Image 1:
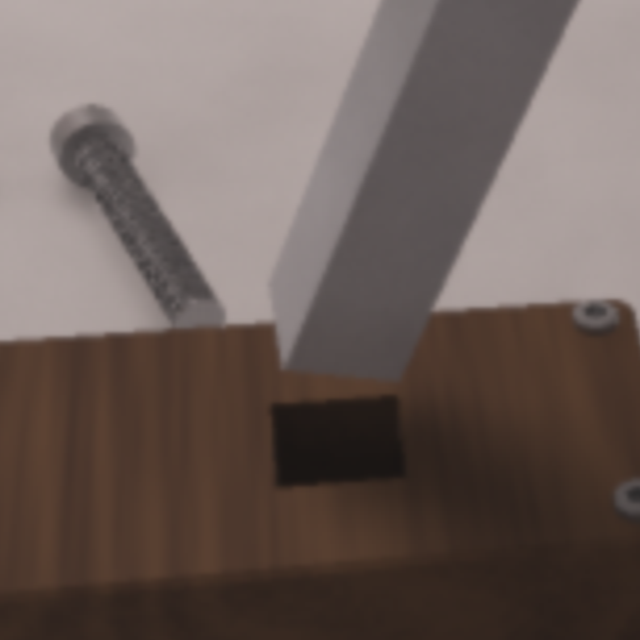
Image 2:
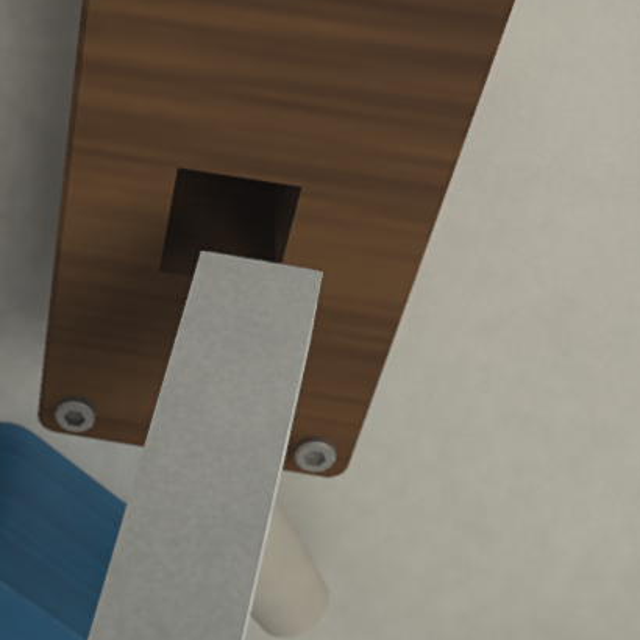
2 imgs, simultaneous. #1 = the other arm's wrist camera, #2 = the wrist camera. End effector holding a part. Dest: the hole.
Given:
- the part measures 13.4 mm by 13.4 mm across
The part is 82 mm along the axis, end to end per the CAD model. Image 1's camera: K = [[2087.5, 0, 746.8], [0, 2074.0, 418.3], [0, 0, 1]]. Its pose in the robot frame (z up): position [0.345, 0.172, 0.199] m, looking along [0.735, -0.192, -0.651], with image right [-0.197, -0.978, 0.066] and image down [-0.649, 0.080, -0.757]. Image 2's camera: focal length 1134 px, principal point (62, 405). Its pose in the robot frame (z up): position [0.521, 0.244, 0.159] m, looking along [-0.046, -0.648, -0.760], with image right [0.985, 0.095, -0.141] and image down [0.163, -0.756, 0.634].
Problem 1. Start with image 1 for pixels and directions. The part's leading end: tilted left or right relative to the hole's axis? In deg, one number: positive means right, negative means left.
-19.9

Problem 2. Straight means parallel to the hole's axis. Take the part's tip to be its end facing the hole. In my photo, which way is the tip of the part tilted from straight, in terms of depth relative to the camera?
Away from the camera

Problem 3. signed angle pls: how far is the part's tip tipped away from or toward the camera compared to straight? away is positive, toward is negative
+7.3°

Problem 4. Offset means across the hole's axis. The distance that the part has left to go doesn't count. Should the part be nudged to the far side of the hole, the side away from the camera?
No

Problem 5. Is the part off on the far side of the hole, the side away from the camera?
Yes

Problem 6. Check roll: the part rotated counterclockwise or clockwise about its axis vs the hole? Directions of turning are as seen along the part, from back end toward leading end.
Counterclockwise
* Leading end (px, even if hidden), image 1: (331, 337)
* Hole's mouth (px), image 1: (337, 440)
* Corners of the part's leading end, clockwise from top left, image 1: (274, 294), (372, 306), (388, 380), (287, 370)
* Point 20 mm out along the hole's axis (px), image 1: (326, 304)
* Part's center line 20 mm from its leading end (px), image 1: (385, 212)
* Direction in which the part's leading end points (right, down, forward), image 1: [-0.42, 0.65, 0.63]
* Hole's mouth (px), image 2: (227, 230)
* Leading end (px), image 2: (258, 292)
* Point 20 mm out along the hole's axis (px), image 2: (222, 324)
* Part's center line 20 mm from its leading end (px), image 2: (221, 439)
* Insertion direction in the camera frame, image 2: [0.14, -0.63, 0.76]
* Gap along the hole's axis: 12.2 mm
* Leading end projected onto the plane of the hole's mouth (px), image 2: (259, 237)
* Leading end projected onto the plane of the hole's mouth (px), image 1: (337, 417)

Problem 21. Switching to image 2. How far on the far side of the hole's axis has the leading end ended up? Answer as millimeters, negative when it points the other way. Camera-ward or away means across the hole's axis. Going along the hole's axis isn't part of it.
+0.9

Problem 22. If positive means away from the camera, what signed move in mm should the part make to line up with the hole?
-0.9 mm
